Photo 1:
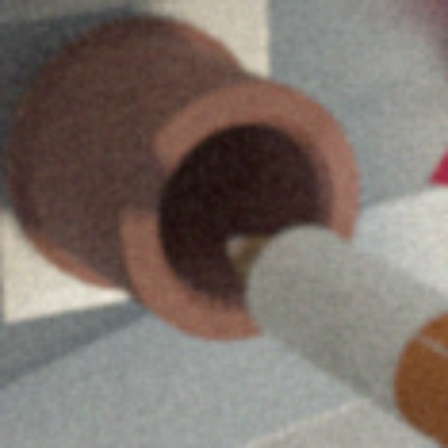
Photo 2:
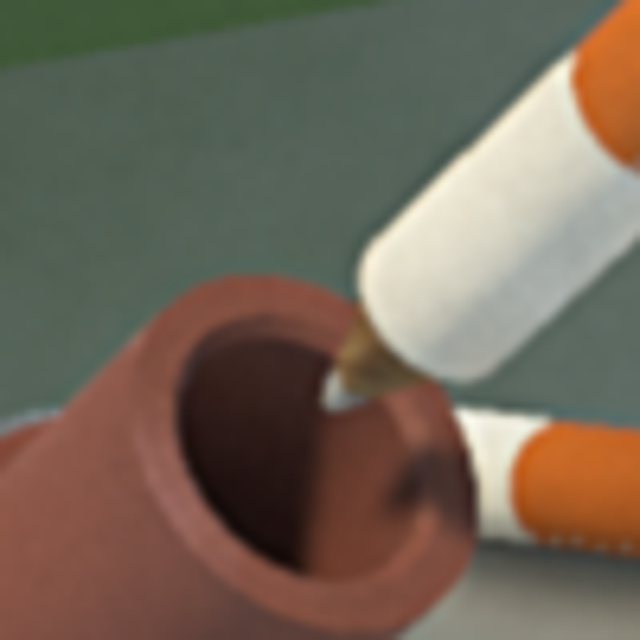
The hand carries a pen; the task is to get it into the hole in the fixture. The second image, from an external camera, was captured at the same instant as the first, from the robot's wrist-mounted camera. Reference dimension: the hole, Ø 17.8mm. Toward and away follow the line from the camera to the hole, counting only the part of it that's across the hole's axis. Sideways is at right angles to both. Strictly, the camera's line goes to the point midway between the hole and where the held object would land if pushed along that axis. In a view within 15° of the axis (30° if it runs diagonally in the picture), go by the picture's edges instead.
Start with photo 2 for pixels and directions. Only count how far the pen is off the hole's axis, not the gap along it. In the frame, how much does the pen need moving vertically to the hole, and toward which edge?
1 mm, toward the bottom edge
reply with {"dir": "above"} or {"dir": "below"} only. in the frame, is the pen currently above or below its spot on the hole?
{"dir": "above"}
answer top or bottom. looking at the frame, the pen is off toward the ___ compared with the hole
top
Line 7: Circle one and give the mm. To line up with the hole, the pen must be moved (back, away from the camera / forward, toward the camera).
Forward, toward the camera, 3 mm
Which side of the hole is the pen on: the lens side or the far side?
the far side
